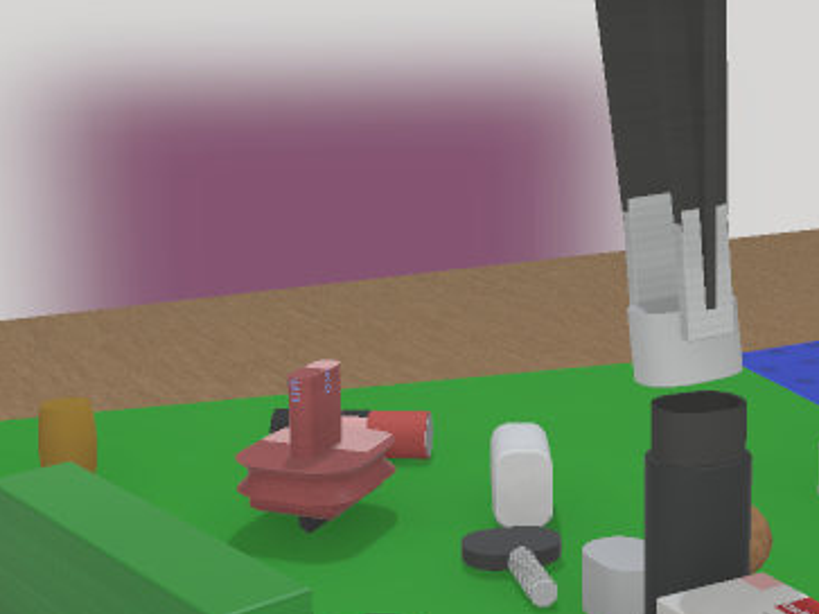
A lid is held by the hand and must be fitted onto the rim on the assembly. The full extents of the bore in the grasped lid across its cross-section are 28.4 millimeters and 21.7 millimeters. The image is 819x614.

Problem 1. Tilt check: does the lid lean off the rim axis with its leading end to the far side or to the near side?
near side
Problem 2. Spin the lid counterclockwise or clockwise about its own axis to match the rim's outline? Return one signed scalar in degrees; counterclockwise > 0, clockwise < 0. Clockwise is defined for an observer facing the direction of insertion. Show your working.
Across its leading end, its midline runs from (640, 384) to (735, 364)
Matched to the rim, that would run from (640, 384) to (735, 364)
So it's rolled about 0°
Answer: 0
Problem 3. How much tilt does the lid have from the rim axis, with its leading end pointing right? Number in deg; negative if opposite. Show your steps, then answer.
Leading end at (688, 374)
10 mm back along its center line: (685, 340)
If it were straight, that would be at (689, 340)
The difference has a component of 3.9 px left
At about 3.58 px/mm, that's 3.9 / 3.58 = 1.1 mm
Its top leans asin(1.1 / 10) = 6° that way, so its leading end points right
Answer: 6
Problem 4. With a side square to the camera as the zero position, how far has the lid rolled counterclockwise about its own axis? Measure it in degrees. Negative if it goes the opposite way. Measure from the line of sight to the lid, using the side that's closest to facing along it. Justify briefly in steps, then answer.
Across its leading end, its midline runs from (640, 384) to (735, 364)
Square to the camera, that would run from (634, 379) to (743, 369)
So it's rolled about 28° counterclockwise
Answer: 28
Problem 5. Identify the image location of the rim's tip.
(698, 401)
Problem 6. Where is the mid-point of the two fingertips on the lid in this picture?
(681, 326)
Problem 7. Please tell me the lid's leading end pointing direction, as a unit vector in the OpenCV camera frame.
[0.11, 0.99, 0.12]
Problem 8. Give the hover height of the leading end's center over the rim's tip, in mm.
8.3 mm
